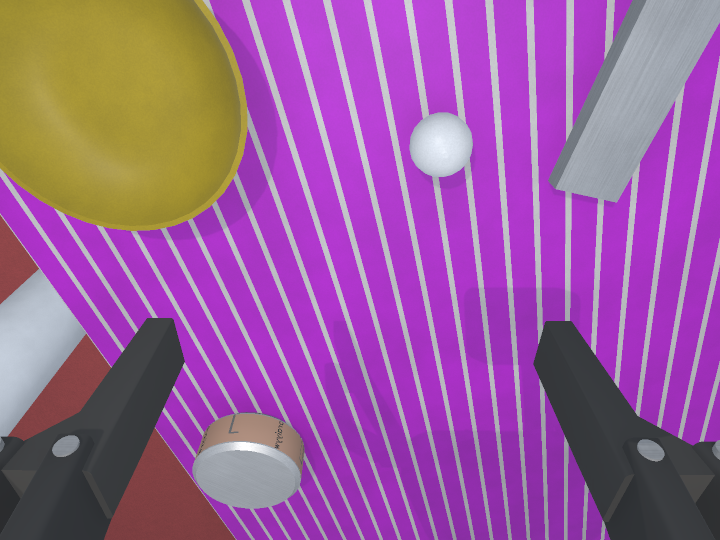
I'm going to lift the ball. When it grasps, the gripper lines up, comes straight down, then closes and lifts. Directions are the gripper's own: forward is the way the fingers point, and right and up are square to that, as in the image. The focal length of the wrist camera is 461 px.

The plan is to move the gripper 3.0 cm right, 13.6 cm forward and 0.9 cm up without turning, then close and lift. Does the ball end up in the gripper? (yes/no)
yes

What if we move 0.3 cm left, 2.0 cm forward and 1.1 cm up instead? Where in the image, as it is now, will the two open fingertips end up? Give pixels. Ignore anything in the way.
(183, 269) and (514, 272)

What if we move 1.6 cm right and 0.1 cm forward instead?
(238, 339) and (595, 341)

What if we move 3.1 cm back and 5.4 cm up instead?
(46, 217) and (673, 222)

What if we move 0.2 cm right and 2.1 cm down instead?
(198, 392) and (529, 395)

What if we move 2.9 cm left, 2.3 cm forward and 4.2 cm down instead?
(145, 383) and (417, 385)

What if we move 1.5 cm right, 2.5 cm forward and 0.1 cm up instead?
(249, 288) and (559, 290)

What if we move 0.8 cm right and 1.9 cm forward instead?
(223, 302) and (544, 304)

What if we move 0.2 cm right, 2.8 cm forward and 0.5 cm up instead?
(209, 271) and (519, 273)
